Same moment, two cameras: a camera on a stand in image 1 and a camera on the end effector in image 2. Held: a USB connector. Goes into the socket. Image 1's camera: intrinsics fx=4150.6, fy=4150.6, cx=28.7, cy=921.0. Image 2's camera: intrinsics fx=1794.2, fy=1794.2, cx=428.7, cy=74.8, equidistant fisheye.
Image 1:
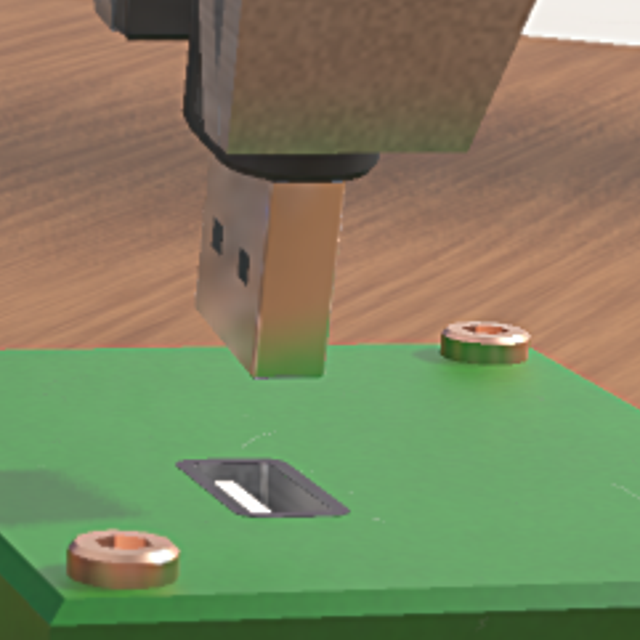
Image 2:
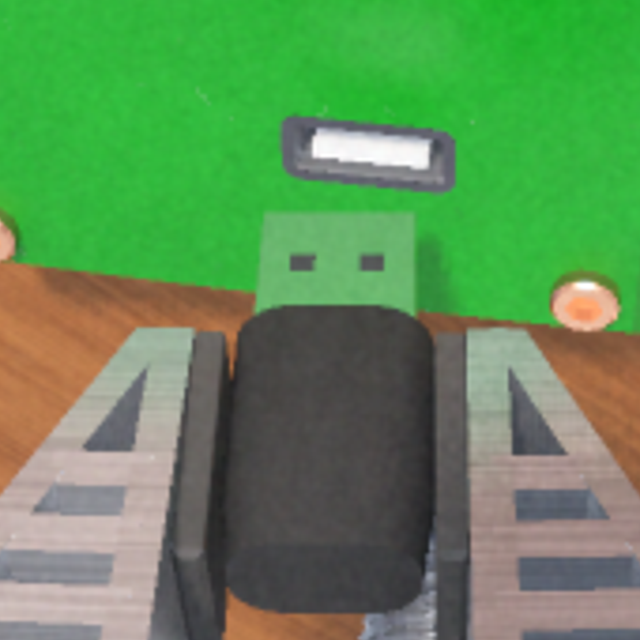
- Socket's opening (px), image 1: [261, 487]
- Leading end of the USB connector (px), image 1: [258, 343]
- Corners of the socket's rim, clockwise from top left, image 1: [191, 464], [268, 462], [333, 511], [253, 513]
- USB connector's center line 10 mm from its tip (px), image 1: [274, 179]
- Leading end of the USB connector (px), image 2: [340, 230]
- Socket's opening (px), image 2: [367, 154]
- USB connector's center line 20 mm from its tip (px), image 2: [331, 428]
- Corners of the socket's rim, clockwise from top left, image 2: [292, 125], [442, 140], [442, 184], [295, 168]
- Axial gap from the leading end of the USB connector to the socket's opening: 8.5 mm
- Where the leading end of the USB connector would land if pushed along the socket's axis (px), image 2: [359, 158]
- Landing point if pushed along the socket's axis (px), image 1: [249, 484]
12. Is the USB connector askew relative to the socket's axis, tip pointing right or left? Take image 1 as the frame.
Left
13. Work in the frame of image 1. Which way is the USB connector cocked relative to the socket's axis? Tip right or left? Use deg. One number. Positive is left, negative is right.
+2
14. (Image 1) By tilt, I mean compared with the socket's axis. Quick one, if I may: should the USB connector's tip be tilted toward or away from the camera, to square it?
Toward
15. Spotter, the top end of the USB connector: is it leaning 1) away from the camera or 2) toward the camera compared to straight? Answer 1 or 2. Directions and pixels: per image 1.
2
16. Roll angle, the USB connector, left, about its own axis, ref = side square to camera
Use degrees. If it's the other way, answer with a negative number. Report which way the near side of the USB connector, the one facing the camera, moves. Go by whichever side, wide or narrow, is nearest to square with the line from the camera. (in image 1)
-19
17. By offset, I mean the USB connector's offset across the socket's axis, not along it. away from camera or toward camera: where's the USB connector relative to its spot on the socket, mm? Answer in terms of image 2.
away from camera, 0.6 mm
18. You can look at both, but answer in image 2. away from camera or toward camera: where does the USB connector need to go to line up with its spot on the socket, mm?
toward camera, 0.6 mm
